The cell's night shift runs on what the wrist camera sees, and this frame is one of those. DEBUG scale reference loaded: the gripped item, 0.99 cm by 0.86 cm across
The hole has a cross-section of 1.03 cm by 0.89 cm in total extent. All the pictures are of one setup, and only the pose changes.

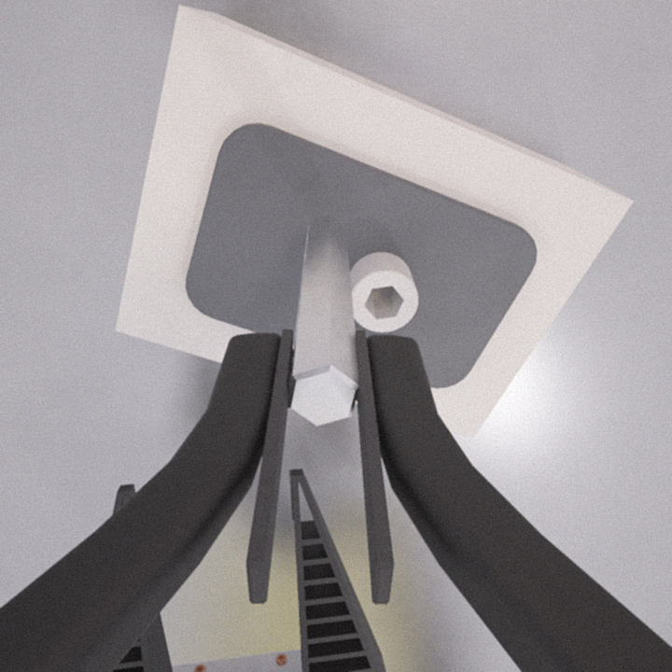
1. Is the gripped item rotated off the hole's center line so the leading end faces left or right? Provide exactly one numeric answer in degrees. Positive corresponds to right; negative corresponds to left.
0.0

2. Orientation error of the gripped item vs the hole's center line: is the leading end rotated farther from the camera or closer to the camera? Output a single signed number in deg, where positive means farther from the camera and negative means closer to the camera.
+0.5

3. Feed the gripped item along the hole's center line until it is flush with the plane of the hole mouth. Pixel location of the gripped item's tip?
[325, 233]

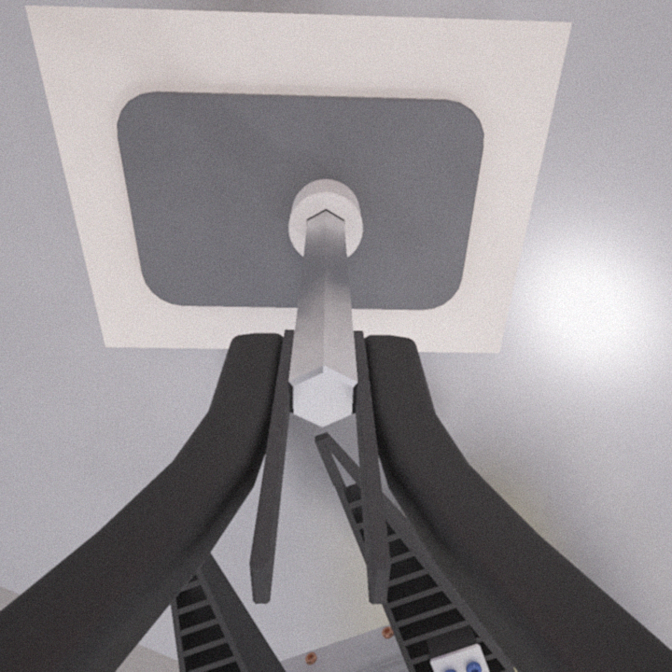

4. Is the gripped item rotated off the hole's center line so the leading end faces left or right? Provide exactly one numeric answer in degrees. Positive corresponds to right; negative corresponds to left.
0.0

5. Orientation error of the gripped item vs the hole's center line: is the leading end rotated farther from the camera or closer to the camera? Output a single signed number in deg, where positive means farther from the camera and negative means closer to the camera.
0.0

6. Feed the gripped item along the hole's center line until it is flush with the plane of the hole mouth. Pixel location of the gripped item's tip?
[325, 230]

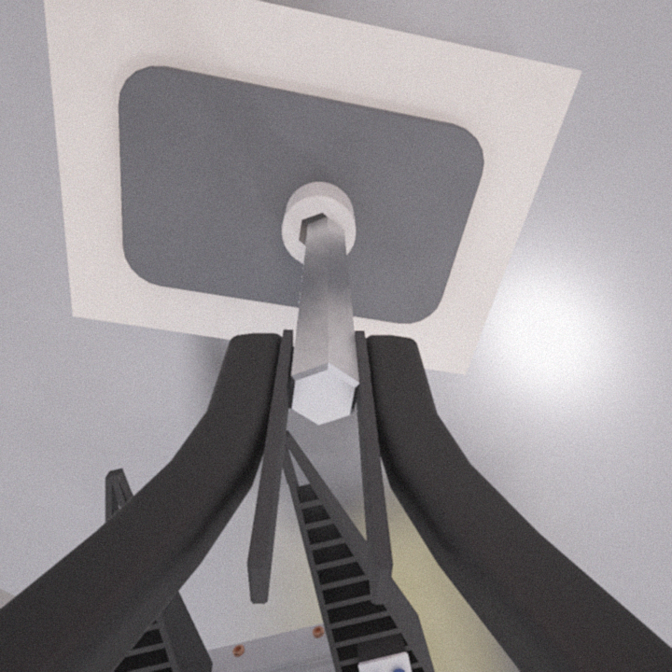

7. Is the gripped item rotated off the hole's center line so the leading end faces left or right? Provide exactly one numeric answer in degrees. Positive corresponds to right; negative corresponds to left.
-0.2

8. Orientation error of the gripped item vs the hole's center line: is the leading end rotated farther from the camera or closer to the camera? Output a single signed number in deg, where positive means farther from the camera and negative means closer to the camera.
+2.2

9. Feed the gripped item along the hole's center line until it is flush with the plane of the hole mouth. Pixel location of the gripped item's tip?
[324, 235]

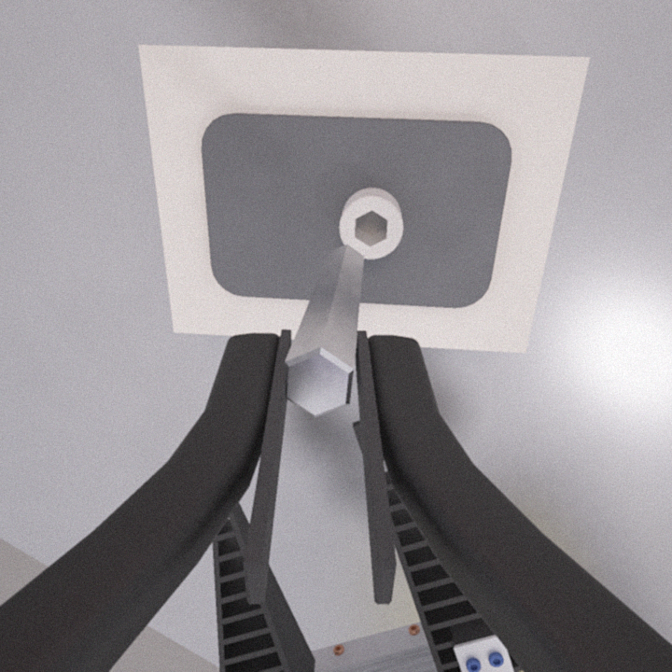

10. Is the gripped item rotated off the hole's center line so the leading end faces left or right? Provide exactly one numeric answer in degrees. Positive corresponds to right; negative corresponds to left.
-0.2

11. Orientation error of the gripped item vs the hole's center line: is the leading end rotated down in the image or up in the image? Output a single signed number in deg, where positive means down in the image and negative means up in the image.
+4.7

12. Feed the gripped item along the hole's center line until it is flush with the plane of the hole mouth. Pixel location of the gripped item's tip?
[349, 240]
